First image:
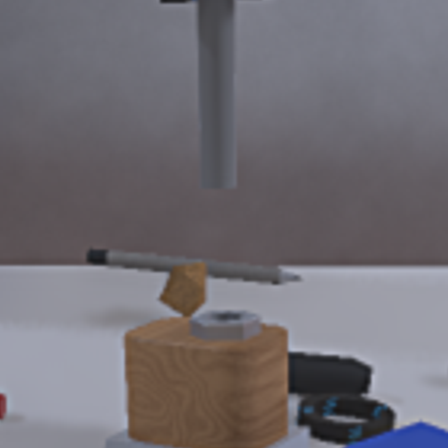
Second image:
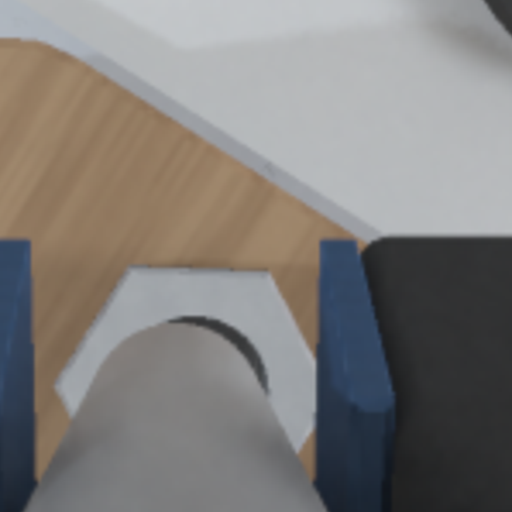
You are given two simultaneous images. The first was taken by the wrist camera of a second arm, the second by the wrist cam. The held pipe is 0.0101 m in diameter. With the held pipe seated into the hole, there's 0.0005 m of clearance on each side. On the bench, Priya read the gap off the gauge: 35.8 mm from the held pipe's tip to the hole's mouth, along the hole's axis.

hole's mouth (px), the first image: [225, 316]

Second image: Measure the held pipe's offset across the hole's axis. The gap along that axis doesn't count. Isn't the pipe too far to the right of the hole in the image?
No
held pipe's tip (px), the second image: [175, 410]

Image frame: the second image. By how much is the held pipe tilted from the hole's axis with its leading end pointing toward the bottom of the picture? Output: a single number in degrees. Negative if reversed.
0

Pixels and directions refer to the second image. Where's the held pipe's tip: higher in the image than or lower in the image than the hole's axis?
higher

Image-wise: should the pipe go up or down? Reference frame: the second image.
Down
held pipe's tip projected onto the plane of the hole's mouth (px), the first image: [220, 315]
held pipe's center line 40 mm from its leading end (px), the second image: [175, 489]
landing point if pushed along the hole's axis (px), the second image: [175, 370]
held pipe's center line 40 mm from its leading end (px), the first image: [216, 29]
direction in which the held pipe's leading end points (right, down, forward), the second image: [0.00, -0.10, 1.00]
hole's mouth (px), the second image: [193, 391]
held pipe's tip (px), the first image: [218, 187]
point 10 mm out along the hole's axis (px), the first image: [224, 281]
